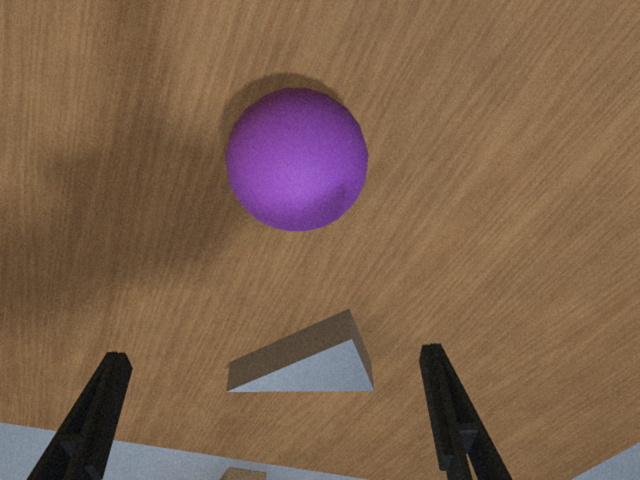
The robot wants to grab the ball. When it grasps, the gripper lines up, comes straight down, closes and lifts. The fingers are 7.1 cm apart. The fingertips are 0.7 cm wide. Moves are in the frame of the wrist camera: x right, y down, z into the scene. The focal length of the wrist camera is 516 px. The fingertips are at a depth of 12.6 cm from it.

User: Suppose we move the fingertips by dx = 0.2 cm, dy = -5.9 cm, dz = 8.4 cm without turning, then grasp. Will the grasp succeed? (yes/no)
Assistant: yes
